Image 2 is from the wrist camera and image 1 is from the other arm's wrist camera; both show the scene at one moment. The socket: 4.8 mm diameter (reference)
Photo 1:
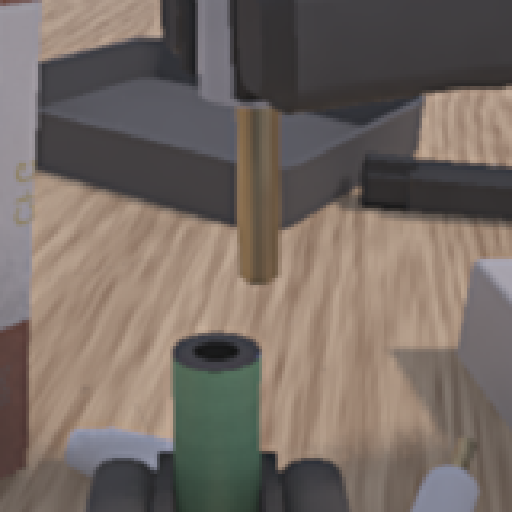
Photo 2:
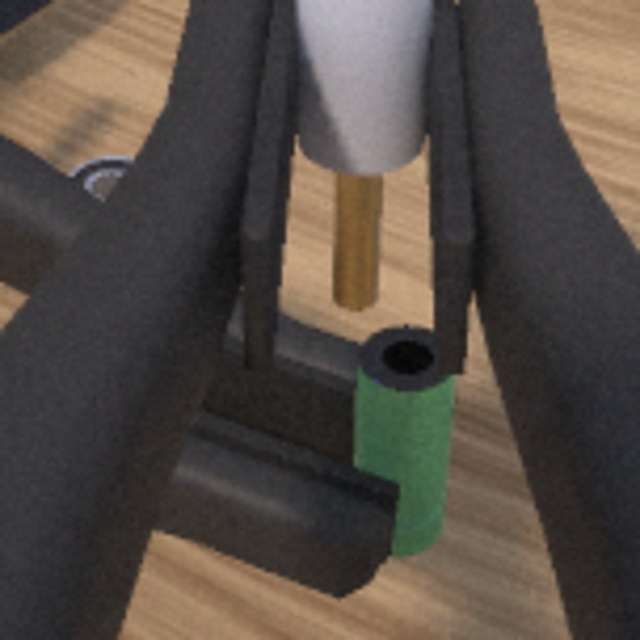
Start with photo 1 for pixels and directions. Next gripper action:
Move the gripped banana plug 4.2 mm to the left and 3.6 mm away from the viewer. Then guide it straight in.
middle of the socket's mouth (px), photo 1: [216, 351]
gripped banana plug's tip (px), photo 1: [259, 279]
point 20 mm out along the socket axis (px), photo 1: [214, 159]
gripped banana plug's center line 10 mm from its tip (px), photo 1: [258, 178]
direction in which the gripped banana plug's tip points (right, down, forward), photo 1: [0.02, 0.95, 0.32]
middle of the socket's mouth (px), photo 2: [407, 357]
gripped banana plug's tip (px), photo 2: [355, 301]
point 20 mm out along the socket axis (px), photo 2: [416, 192]
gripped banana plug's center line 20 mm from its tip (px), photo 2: [361, 118]
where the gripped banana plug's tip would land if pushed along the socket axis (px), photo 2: [353, 374]
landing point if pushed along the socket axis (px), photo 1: [258, 367]
